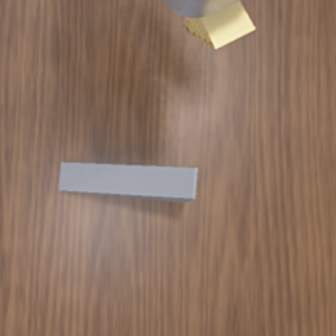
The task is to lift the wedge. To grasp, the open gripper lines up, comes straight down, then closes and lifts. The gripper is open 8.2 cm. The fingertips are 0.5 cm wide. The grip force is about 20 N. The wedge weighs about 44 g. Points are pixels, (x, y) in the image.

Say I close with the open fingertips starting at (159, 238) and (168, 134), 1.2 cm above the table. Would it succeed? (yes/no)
yes
